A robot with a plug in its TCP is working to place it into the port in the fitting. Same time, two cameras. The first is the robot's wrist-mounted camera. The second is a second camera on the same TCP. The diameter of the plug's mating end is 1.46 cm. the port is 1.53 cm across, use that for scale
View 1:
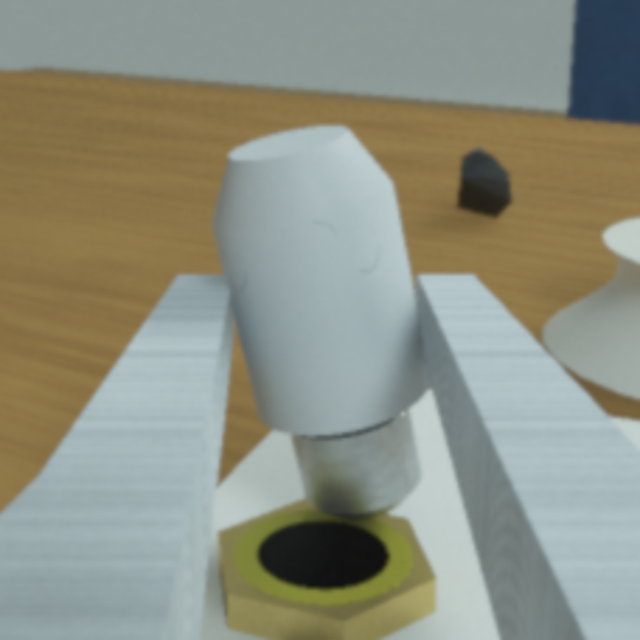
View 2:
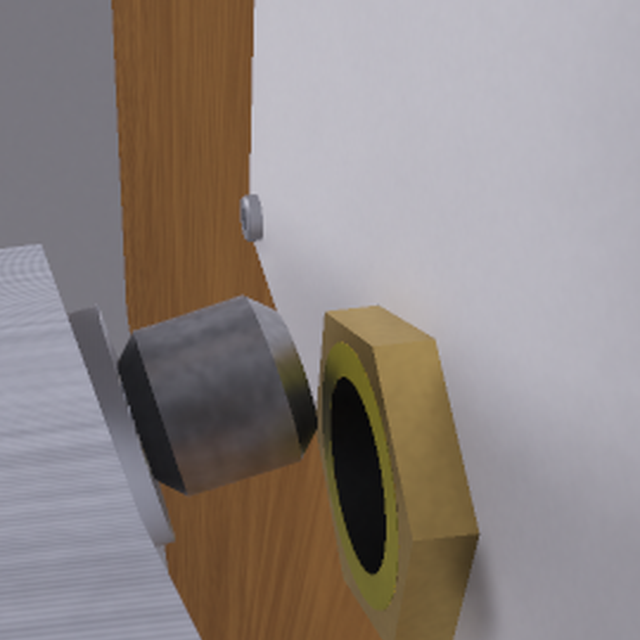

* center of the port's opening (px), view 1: (323,553)
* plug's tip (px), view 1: (366,497)
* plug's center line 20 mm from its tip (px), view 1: (333,347)
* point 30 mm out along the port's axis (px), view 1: (325,305)
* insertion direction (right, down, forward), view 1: [0.00, 0.96, 0.27]
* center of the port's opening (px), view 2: (356,474)
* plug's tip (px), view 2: (296,369)
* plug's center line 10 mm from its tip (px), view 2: (181,406)
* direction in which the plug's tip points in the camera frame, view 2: [0.94, -0.32, -0.10]
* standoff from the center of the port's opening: 0.0024 m
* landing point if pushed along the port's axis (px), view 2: (324,366)
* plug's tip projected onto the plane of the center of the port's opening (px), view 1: (366,514)
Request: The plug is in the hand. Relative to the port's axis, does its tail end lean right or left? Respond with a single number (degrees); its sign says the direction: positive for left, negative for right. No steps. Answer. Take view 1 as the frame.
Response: +12.2
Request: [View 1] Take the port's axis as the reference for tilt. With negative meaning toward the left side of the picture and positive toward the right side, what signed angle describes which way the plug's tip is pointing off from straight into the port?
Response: +12.2°
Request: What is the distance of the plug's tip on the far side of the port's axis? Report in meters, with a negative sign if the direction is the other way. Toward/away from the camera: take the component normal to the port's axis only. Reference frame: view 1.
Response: +0.0093
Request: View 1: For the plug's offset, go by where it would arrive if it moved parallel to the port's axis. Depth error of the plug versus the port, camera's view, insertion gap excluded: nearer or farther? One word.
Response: farther
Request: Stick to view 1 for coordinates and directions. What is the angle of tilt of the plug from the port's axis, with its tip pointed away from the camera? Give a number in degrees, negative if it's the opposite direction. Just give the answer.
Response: +1.3
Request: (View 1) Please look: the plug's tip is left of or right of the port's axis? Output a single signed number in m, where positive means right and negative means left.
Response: +0.0050
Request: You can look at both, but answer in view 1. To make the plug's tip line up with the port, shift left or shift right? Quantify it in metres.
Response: 0.0050 m left
